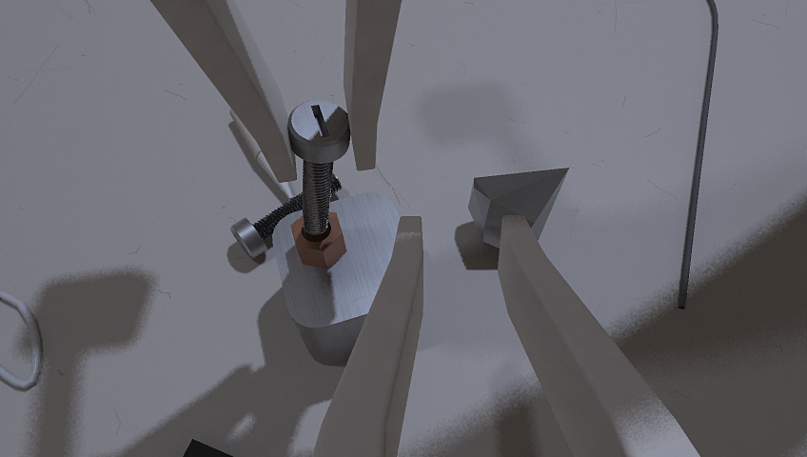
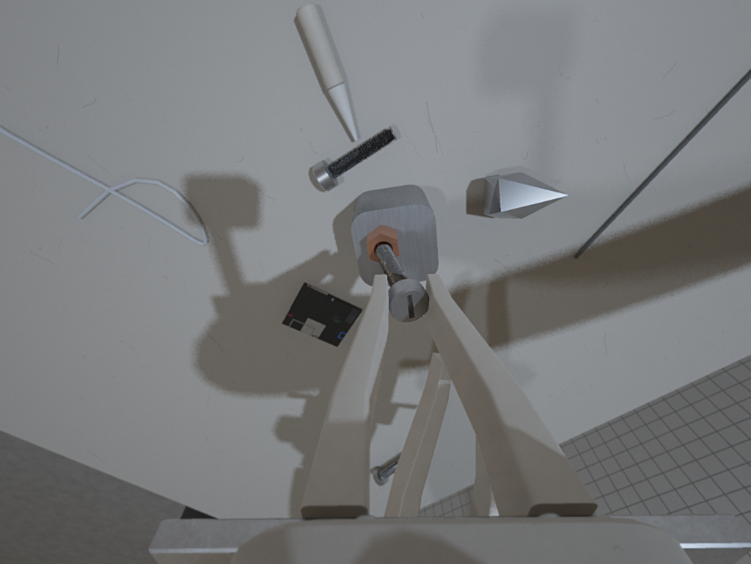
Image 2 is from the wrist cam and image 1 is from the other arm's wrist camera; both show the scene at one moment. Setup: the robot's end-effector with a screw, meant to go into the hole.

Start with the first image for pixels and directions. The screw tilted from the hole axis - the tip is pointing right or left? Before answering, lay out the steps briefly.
Tip at [315, 224]
50 mm back along its center line: [319, 136]
If it were straight, that would be at [289, 139]
The difference has a component of 29.6 px right
At about 3.25 px/mm, that's 29.6 / 3.25 = 9.1 mm
Its back end leans asin(9.1 / 50) = 10° that way, so its tip points left
Answer: Left
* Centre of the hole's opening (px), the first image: [316, 229]
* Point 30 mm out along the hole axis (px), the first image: [302, 183]
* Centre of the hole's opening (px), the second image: [383, 249]
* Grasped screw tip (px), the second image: [383, 251]
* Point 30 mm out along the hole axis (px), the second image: [384, 274]
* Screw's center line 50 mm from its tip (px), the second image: [406, 298]
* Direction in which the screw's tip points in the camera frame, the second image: [-0.19, -0.51, 0.84]
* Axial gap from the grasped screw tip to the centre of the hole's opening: 3.0 mm
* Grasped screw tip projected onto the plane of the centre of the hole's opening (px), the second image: [383, 249]
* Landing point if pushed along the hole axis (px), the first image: [316, 228]
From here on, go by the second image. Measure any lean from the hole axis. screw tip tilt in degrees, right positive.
-11
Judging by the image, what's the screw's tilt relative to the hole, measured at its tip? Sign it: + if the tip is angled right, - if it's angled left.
-11°
